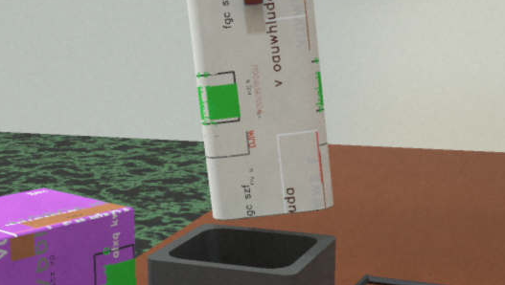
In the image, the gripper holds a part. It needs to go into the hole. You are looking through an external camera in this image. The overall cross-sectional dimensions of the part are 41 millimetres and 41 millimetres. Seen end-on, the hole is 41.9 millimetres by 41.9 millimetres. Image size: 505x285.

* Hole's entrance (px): (244, 246)
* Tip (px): (272, 204)
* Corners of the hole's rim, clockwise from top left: (160, 256), (210, 226), (322, 237), (284, 270)
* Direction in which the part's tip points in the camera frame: [0.13, 0.98, 0.18]
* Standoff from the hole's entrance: 9.1 mm
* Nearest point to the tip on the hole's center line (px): (244, 220)
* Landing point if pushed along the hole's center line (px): (271, 229)
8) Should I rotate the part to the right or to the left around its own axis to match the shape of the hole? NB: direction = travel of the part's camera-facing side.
Left
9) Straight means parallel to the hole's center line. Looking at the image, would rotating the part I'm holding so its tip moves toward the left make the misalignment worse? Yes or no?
No
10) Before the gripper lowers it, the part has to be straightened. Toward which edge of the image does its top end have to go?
Right
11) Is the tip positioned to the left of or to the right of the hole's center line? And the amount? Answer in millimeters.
Right, 9.4 mm
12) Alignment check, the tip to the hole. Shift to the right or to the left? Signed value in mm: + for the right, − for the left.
-9.4
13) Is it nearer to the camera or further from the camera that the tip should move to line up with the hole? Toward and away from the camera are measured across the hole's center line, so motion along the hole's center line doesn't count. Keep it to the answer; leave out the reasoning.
Nearer
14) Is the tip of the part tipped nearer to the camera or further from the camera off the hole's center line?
Nearer
